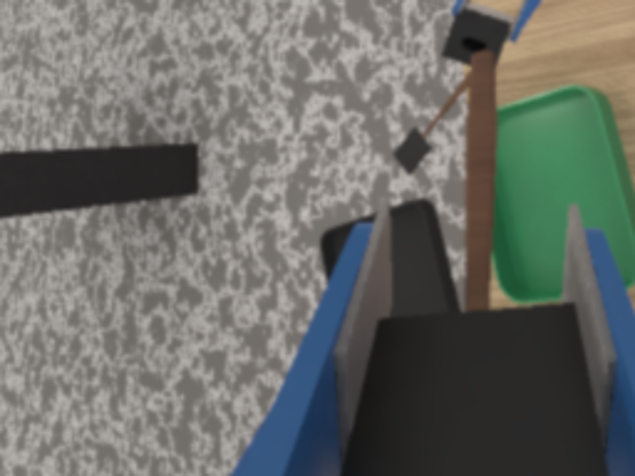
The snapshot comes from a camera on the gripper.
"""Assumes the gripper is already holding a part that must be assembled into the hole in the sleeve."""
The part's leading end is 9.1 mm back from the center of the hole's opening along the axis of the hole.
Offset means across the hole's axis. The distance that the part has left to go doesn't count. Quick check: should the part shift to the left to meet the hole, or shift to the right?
It should shift to the left.
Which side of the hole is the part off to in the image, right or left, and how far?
Right, 4.3 mm
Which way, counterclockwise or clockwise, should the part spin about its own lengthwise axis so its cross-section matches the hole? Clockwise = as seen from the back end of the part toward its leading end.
clockwise
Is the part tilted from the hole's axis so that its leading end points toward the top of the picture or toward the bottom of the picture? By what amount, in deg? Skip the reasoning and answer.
up, 9.1°
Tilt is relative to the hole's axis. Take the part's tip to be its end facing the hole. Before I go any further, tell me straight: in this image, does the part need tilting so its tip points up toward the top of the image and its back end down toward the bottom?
No
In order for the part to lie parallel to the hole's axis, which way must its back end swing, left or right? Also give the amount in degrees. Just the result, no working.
left, 4.3°
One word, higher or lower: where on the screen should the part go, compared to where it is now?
higher
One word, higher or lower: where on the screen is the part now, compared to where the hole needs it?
lower
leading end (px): (483, 53)
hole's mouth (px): (474, 45)
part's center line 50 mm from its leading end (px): (482, 111)
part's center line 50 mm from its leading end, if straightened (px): (468, 84)
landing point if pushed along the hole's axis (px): (485, 49)
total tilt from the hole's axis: 10.1°
